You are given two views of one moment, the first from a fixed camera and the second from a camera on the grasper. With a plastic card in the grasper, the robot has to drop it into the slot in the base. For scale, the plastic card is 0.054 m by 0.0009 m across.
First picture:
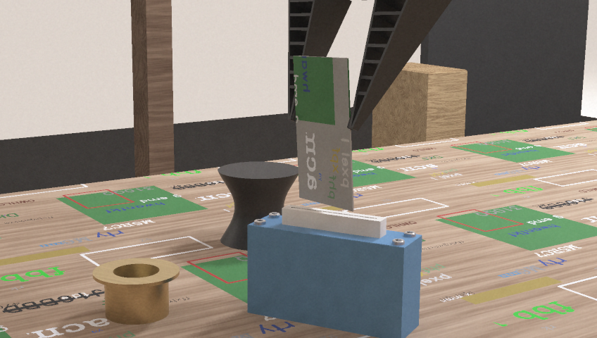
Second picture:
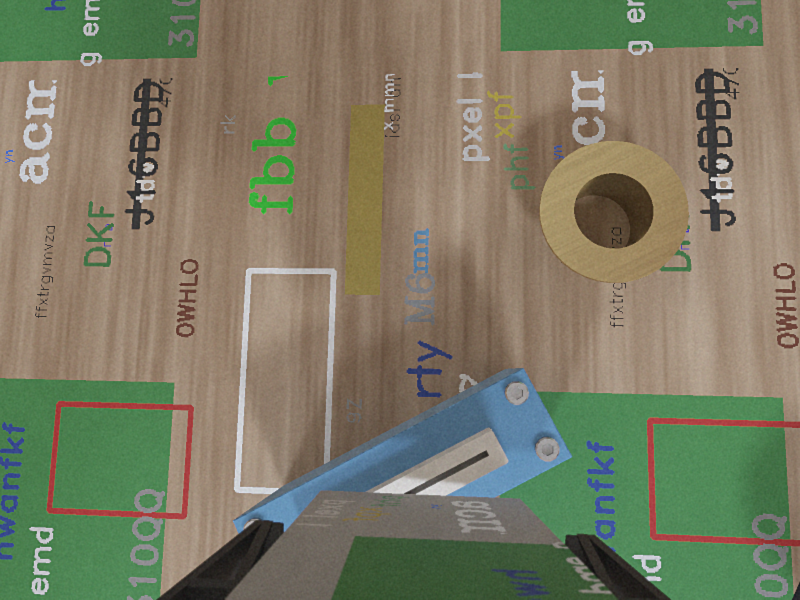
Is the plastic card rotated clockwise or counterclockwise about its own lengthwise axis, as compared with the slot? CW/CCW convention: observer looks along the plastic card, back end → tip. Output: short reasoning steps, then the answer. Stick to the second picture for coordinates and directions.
Across its tip, its midline runs from (326, 492) to (514, 499)
Matched to the slot, that would run from (335, 541) to (502, 451)
So it's rolled about 30° clockwise
Final answer: clockwise

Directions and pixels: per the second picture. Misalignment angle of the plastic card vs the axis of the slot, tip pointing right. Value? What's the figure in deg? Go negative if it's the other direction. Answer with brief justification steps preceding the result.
Tip at (419, 495)
50 mm back along its center line: (423, 544)
If it were straight, that would be at (408, 550)
The difference has a component of 15.7 px right
At about 5.32 px/mm, that's 15.7 / 5.32 = 3.0 mm
Its back end leans asin(3.0 / 50) = 3° that way, so its tip points left
Final answer: -3

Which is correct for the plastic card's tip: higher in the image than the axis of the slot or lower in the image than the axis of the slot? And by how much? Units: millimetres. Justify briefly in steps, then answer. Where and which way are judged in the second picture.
Tip at (419, 495), slot at (400, 498)
Gap along the axis ≈ 4.1 mm
Pushed straight in, it lands at (420, 492)
Its miss has a component of 5.8 px up in the image
Scale that way ≈ 3.71 px/mm
Offset = 5.8 / 3.71 = 1.6 mm
Final answer: 1.6 mm higher

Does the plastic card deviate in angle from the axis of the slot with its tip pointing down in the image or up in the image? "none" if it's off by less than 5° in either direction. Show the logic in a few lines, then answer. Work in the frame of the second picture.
Tip at (419, 495)
50 mm back along its center line: (423, 544)
If it were straight, that would be at (408, 550)
The difference has a component of 6.7 px up in the image
At about 5.55 px/mm, that's 6.7 / 5.55 = 1.2 mm
Its back end leans asin(1.2 / 50) = 1° that way, so its tip points down in the image
Final answer: none
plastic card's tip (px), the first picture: (325, 204)
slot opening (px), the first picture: (333, 212)
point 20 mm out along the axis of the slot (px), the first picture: (334, 179)
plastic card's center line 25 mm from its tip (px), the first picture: (323, 162)
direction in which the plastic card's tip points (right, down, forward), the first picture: [0.04, 0.98, 0.17]
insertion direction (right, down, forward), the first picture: [-0.01, 0.98, 0.21]
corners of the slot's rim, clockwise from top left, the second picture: (314, 539), (484, 451), (487, 456), (317, 545)
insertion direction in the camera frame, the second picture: [0.08, 0.12, 0.99]
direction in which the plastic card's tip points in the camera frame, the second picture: [0.02, 0.15, 0.99]
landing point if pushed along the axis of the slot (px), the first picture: (325, 211)
